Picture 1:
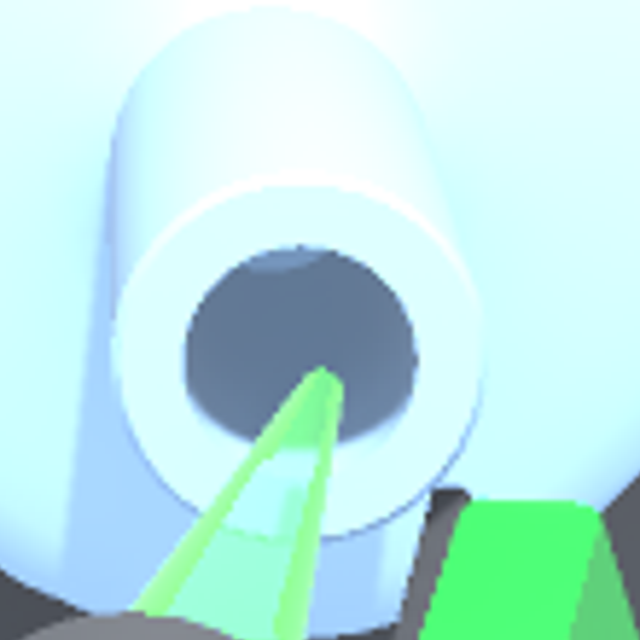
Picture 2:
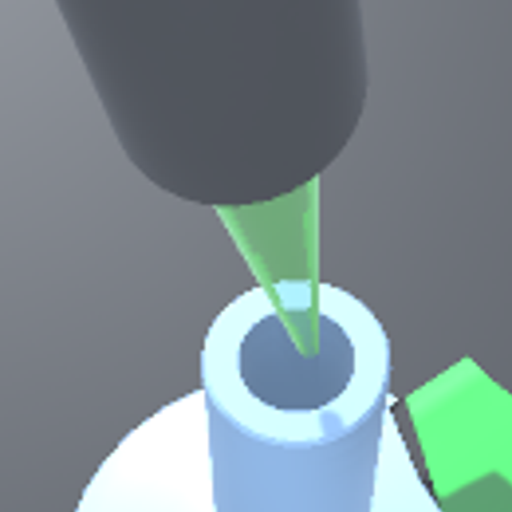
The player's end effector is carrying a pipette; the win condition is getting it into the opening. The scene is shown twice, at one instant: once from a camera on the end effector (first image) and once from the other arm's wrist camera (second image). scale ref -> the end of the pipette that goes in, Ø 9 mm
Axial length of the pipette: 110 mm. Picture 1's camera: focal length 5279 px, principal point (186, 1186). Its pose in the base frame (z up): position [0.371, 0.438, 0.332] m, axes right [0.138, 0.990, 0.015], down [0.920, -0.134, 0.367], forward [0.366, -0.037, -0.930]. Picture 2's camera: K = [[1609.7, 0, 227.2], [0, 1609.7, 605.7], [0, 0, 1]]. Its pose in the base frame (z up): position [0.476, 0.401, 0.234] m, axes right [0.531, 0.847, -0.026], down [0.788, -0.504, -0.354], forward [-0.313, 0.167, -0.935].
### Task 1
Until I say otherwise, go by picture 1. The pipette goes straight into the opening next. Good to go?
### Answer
Not yet. Swing the pipette's back end 10° to the right and 6° toward the top of the picture, pivoting on its tip. Move the pipette 0.8 mm to the left and 0.6 mm toward the top of the picture. Then slide it straight in.
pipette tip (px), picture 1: (321, 391)
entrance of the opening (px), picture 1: (300, 363)
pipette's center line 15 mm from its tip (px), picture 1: (267, 518)
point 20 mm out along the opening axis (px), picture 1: (318, 478)
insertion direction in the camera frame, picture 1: [-0.02, -0.37, 0.93]
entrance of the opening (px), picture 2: (296, 359)
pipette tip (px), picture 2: (308, 346)
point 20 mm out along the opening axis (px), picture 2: (300, 222)
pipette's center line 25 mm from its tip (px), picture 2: (274, 220)
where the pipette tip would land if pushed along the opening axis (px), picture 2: (308, 361)
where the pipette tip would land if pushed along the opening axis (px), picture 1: (319, 377)
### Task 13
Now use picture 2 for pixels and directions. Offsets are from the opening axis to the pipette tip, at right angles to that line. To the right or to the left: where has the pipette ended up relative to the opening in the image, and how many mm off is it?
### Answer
To the right, 1.0 mm
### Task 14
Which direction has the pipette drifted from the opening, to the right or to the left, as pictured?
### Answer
It has drifted to the right.
